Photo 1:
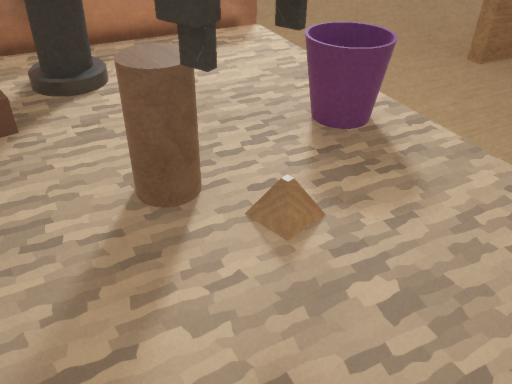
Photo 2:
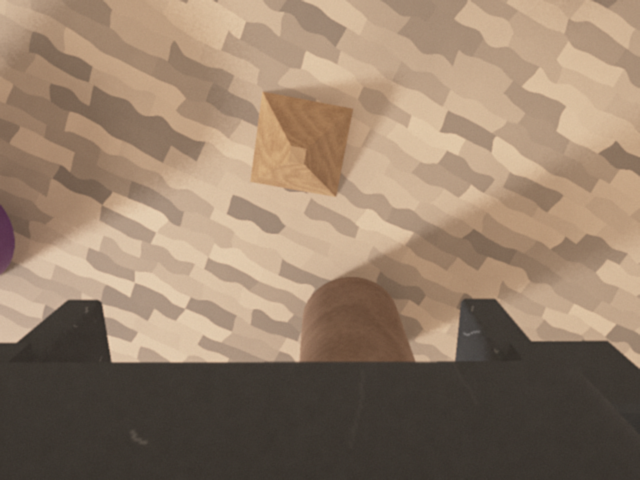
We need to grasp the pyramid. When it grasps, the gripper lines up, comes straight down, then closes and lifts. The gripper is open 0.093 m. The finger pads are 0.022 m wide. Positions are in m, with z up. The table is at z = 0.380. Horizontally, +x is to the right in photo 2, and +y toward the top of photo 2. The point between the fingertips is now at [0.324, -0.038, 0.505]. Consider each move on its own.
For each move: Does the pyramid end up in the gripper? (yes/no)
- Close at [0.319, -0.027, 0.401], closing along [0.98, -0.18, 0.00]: no
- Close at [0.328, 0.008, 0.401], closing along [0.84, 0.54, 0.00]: no
